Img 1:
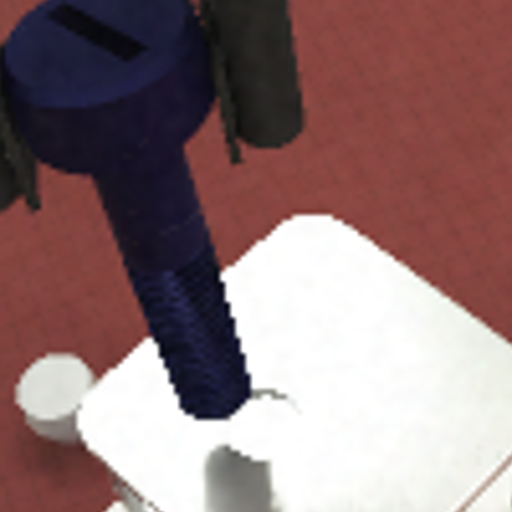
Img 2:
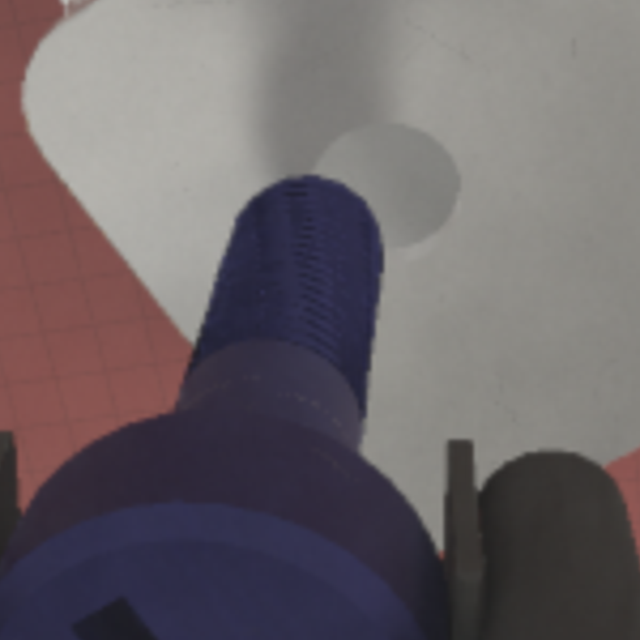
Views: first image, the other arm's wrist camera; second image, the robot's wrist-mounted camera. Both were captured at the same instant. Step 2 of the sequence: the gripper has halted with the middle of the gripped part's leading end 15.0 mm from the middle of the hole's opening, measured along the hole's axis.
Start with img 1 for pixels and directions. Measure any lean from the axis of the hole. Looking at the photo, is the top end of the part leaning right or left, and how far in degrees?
Left, 2°

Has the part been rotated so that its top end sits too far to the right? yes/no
no

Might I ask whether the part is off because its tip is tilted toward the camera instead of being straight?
Yes

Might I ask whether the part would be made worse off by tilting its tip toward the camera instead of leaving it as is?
Yes

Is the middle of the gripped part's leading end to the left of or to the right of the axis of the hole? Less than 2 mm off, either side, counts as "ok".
Left

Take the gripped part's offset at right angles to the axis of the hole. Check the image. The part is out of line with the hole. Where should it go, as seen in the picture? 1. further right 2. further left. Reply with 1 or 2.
1

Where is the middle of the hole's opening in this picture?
(263, 422)

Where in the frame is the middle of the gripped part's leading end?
(215, 391)

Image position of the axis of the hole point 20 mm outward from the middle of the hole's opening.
(251, 371)

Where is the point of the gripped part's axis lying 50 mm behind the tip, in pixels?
(156, 219)

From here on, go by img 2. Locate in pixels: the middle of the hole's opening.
(385, 194)

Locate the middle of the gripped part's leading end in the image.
(308, 247)

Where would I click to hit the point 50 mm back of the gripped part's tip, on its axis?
(261, 453)

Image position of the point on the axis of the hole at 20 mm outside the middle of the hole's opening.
(385, 274)

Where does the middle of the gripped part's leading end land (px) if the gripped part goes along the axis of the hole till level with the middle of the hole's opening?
(313, 189)

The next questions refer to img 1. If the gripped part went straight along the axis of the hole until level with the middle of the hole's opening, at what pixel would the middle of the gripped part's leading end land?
(225, 428)
